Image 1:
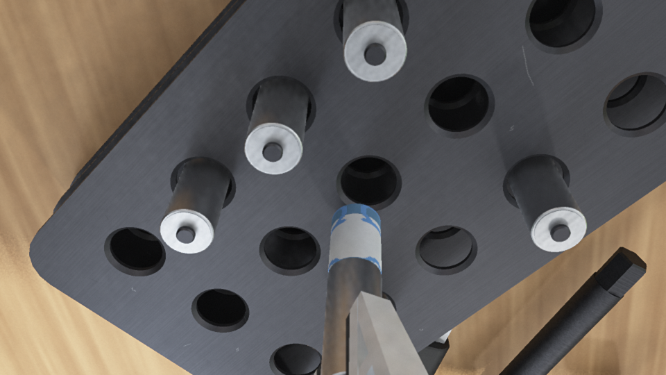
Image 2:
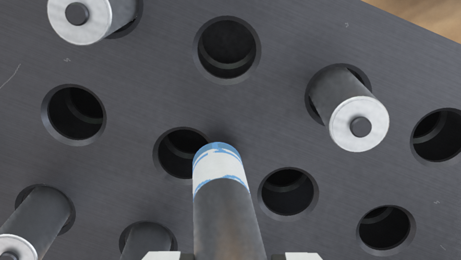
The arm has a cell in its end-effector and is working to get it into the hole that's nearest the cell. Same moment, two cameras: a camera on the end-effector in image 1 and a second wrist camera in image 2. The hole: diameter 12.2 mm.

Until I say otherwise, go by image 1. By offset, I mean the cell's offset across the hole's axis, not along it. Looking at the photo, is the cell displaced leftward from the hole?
Yes
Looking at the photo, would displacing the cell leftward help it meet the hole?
No
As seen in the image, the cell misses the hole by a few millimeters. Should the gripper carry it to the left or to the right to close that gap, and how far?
To the right, 3 mm
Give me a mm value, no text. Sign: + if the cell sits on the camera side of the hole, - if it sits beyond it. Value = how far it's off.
-7
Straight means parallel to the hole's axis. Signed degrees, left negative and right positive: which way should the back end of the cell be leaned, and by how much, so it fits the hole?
+2°
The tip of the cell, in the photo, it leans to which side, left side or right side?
right
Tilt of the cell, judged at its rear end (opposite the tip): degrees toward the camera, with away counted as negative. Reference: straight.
-5°
